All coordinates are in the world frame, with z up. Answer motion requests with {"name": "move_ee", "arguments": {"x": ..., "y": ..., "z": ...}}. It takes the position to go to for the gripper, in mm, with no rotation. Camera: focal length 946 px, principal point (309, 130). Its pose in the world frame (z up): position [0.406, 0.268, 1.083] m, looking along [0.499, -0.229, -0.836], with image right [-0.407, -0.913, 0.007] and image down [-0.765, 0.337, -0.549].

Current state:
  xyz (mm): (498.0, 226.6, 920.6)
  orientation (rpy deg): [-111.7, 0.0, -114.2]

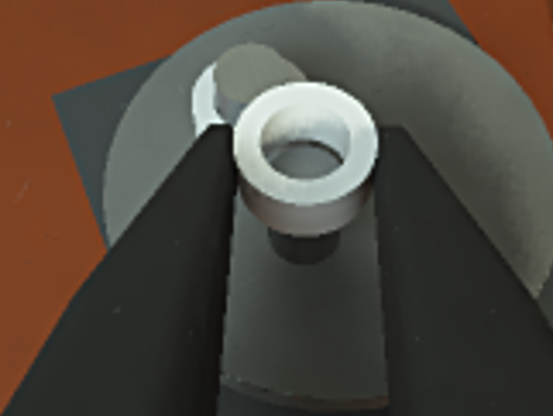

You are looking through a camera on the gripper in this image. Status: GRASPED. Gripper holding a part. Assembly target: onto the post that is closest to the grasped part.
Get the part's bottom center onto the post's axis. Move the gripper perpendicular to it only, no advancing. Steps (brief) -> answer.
Now at (498.0, 226.6, 920.6)
Move by (0.2, -0.1, 0.0)
x: 498.0 + 0.2 = 498.2
y: 226.6 - 0.1 = 226.5
z: 920.6 + 0.0 = 920.6
Answer: {"name": "move_ee", "arguments": {"x": 498.2, "y": 226.5, "z": 920.6}}
